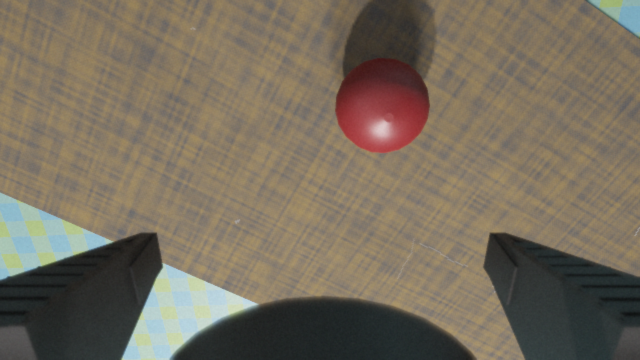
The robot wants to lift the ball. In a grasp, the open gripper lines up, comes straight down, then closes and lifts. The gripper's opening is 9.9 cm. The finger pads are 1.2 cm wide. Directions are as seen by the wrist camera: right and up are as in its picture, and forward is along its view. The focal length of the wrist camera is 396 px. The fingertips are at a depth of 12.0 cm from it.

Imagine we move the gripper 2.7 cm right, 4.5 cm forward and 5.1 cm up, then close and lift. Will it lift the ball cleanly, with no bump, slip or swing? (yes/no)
no

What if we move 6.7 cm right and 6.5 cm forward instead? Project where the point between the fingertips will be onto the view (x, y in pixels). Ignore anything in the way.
(464, 225)

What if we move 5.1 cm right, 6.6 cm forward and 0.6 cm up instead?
(430, 213)

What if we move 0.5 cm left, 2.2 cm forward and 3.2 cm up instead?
(307, 151)

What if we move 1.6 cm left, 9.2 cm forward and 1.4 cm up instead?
(292, 193)
